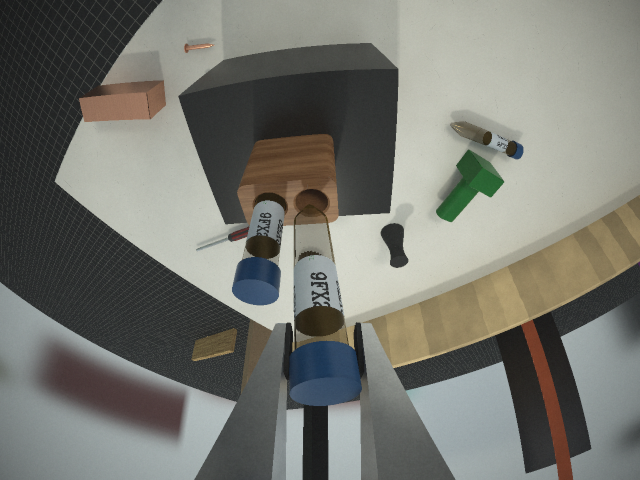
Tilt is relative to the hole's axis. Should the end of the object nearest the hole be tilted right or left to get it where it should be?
right
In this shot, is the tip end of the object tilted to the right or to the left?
It's tilted to the left.
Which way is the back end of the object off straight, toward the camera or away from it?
Toward the camera, by 10.4°.
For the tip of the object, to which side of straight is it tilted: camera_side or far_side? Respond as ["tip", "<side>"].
["tip", "far_side"]
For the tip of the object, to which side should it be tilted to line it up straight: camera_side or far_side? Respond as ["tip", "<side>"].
["tip", "camera_side"]
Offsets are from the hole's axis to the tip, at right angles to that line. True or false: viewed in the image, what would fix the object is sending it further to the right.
True
